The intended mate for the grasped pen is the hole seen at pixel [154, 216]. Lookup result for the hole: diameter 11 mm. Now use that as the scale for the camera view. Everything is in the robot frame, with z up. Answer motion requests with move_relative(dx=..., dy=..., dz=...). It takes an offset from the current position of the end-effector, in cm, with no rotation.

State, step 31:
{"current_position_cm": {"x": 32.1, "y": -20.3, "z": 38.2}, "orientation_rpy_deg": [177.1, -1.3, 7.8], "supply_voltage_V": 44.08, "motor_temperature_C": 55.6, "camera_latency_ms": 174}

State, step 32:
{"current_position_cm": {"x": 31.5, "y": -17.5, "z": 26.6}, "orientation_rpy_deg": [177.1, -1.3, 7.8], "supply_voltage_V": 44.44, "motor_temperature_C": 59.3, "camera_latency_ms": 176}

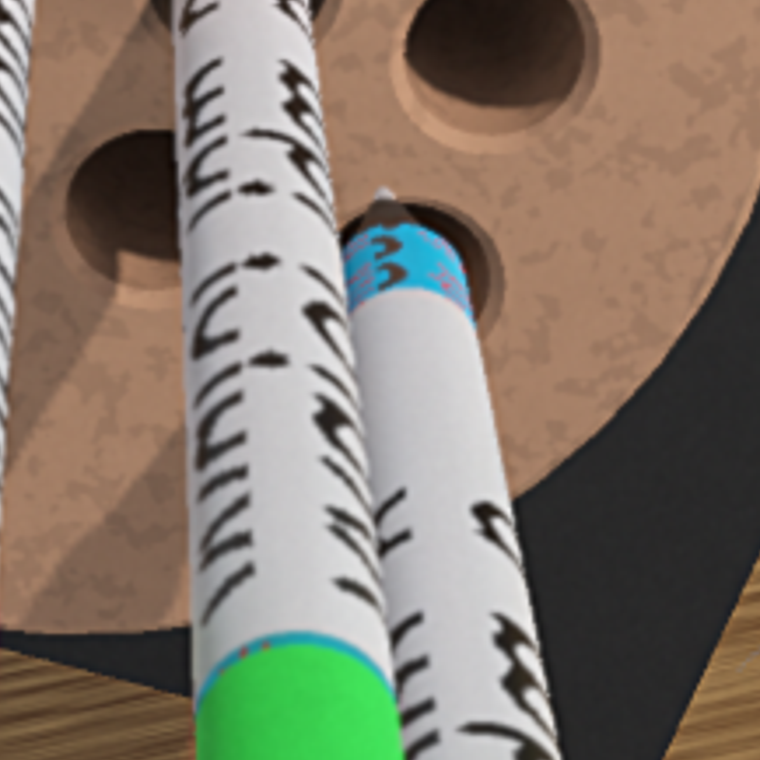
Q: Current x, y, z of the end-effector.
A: {"x": 31.5, "y": -17.5, "z": 26.6}
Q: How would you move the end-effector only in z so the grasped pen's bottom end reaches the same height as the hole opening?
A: move_relative(dx=0.0, dy=0.0, dz=-0.1)
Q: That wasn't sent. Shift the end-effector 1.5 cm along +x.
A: move_relative(dx=1.5, dy=0.0, dz=0.0)
